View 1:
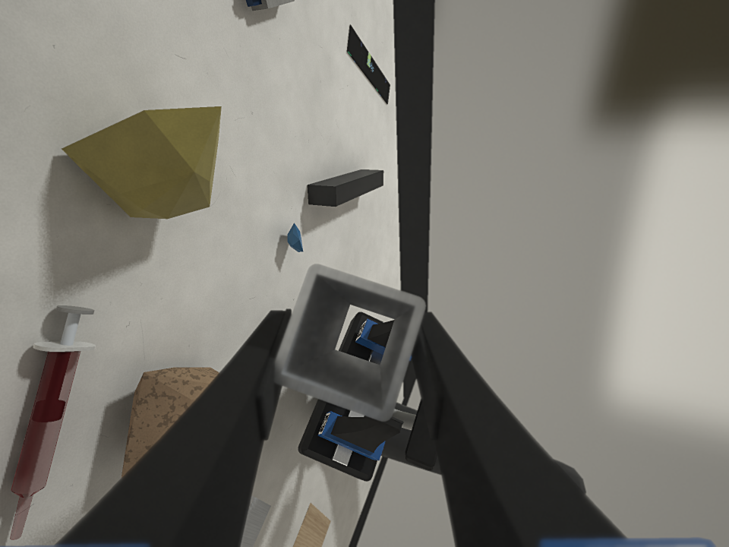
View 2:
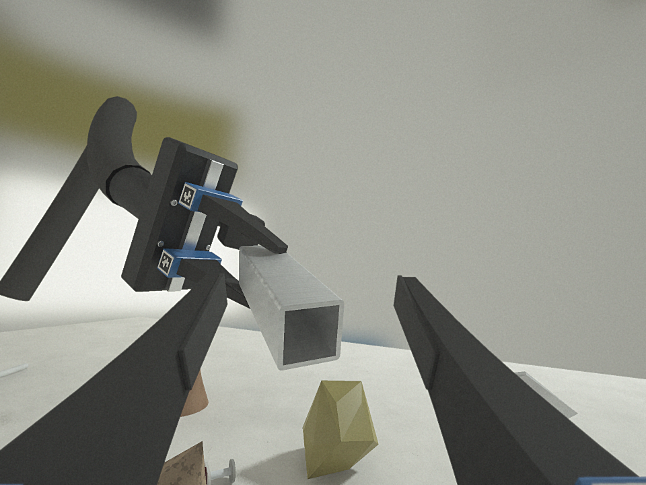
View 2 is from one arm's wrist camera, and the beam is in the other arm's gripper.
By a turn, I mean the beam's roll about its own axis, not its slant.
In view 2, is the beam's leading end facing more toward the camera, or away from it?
Toward
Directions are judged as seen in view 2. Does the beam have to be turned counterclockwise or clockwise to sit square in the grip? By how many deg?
18° clockwise
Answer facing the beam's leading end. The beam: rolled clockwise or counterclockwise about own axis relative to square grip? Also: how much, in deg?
18° counterclockwise
